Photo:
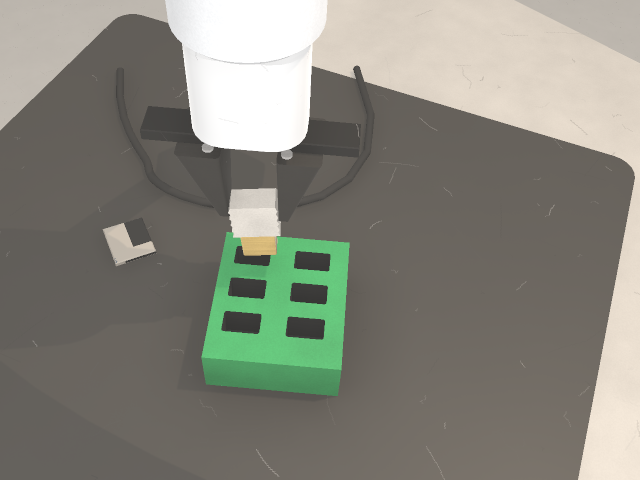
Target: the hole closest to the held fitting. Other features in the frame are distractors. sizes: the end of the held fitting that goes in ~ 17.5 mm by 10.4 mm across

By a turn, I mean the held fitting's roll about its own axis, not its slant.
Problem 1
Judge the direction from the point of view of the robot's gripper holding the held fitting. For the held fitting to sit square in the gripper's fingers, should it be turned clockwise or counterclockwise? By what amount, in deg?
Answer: 5° clockwise
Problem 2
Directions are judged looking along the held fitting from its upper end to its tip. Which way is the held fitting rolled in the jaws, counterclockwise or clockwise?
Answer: Counterclockwise
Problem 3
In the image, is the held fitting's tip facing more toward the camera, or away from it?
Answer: Away
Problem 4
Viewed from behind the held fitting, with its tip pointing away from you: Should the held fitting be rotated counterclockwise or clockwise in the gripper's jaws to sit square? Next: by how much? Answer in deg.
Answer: 5° clockwise
